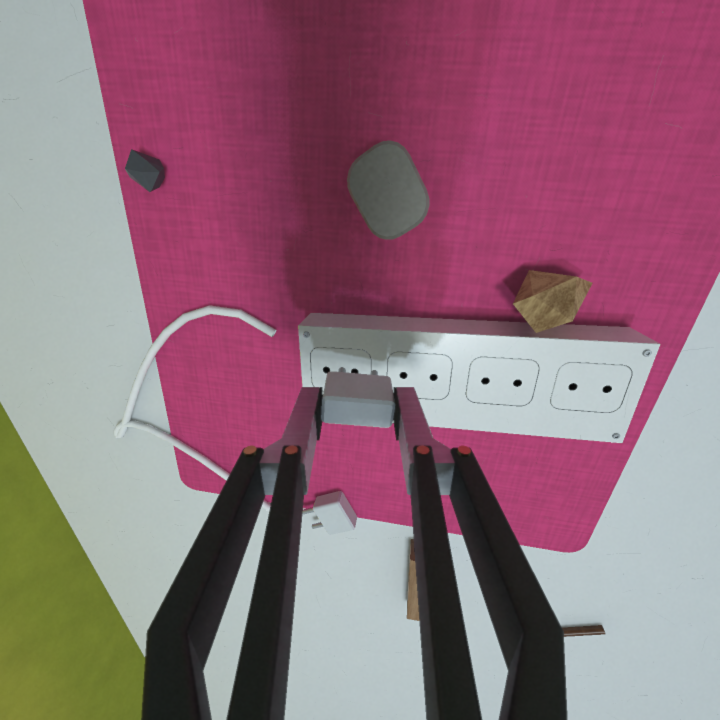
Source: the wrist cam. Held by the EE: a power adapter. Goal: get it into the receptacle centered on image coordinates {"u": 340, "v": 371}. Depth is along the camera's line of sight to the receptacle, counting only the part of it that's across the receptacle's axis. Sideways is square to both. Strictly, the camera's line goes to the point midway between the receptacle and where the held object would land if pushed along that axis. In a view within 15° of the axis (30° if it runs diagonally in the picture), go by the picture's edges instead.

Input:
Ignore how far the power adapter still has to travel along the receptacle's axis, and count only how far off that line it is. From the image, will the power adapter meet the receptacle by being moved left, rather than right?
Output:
Yes
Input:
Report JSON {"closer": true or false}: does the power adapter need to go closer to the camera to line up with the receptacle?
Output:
{"closer": false}
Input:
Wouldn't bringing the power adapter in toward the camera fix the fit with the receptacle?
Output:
No
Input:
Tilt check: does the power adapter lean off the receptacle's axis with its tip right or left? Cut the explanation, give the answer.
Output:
left
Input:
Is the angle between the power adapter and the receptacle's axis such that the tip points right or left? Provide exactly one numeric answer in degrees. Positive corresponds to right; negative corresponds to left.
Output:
-9
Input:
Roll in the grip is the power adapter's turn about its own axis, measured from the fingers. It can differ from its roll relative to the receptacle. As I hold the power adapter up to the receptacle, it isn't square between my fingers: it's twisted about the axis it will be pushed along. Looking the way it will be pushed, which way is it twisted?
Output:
Clockwise
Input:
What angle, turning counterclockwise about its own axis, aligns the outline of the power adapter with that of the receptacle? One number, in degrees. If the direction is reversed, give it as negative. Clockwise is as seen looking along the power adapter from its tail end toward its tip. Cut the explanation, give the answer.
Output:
6
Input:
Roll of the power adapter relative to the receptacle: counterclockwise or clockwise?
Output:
clockwise
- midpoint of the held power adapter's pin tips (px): [358, 371]
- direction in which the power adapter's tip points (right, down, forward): [0.00, -0.44, 0.90]
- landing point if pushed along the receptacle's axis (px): [362, 358]
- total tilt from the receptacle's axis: 9 deg
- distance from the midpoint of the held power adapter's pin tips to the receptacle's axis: 17.8 mm
